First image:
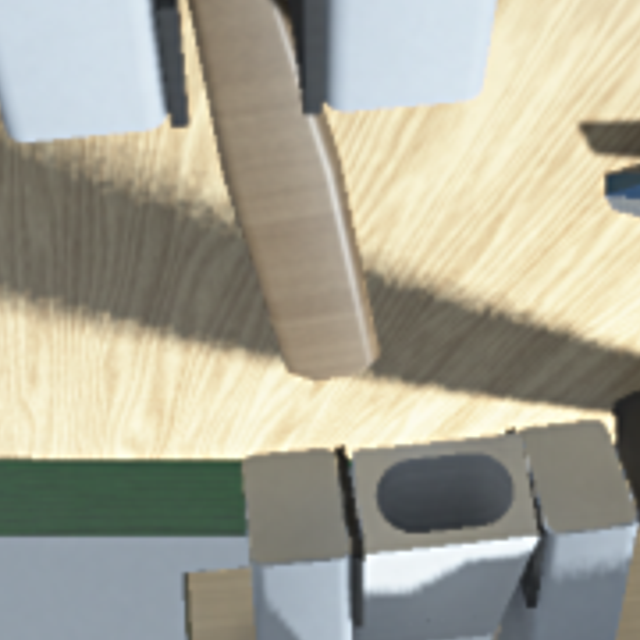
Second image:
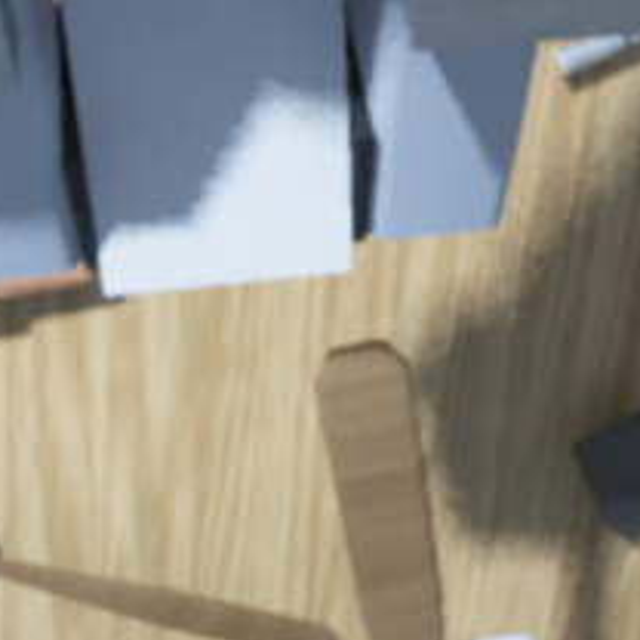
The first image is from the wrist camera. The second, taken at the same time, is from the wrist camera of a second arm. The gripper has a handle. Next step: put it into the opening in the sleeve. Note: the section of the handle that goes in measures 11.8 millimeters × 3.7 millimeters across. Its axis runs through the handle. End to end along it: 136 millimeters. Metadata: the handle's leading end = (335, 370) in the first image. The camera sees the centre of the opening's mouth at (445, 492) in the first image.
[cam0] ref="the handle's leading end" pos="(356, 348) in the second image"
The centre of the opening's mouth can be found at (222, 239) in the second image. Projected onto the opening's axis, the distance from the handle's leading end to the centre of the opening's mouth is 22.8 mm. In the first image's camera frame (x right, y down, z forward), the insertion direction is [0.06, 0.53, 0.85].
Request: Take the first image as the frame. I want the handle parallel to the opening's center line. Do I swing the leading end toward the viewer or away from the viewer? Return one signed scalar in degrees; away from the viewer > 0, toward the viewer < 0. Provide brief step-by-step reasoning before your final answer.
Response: Leading end at (335, 370)
50 mm back along its center line: (277, 152)
If it were straight, that would be at (347, 145)
The difference has a component of 13.3 px toward the viewer
At about 8.54 px/mm, that's 13.3 / 8.54 = 1.6 mm
Its rear end leans asin(1.6 / 50) = 2° that way, so its leading end points away from the viewer
Answer: -2
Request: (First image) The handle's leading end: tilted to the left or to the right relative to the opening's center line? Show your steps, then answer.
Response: Leading end at (335, 370)
50 mm back along its center line: (277, 152)
If it were straight, that would be at (347, 145)
The difference has a component of 68.5 px to the left
At about 10.24 px/mm, that's 68.5 / 10.24 = 6.7 mm
Its rear end leans asin(6.7 / 50) = 8° that way, so its leading end points to the right
Answer: Right
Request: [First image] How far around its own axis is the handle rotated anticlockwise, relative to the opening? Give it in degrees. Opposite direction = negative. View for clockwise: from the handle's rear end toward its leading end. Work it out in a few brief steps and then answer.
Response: Across its leading end, its midline runs from (307, 375) to (362, 366)
Matched to the opening, that would run from (307, 375) to (362, 366)
So it's rolled about 0°
Answer: 0
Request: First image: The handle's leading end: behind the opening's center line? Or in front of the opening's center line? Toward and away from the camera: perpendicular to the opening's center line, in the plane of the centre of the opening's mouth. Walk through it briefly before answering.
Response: The first image: leading end at (335, 370), opening at (445, 492)
The second image: leading end at (356, 348), opening at (222, 239)
Let g be the gap along the axis, d the offset away from the first image's camera, and s the offset to the right in the first image
s ≈ -16.8 mm
In the first image it looks 11.4 mm out along the axis: 0.37 g + 0.92 d + 0.1 s = 11.4
In the second image it looks 14.0 mm out along the axis: 0.84 g - 0.51 d + 0.16 s = 14.0
Solving: g = 22.9 mm, d = 5.0 mm
Answer: Behind
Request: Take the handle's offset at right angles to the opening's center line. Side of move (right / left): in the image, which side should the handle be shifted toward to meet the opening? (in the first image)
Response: Right
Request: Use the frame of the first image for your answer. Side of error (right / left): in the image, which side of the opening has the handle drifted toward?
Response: Left
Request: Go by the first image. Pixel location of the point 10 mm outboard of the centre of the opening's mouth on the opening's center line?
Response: (452, 465)
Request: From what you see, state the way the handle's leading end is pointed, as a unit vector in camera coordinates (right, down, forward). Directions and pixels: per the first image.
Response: [0.19, 0.51, 0.84]
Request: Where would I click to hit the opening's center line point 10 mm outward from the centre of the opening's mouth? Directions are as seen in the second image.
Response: (229, 319)
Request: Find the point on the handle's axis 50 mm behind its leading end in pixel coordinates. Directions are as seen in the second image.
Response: (404, 620)
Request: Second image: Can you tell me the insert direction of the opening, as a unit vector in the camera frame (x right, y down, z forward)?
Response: [-0.10, -0.80, -0.60]
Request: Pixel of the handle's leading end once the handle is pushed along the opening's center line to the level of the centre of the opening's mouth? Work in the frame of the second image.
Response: (353, 179)
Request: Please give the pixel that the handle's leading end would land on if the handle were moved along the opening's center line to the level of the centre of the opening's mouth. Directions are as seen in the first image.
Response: (330, 442)
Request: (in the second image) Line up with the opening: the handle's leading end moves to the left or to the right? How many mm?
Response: Left, 14.0 mm
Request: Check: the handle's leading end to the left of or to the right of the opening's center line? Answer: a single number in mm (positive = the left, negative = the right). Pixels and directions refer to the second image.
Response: -14.0
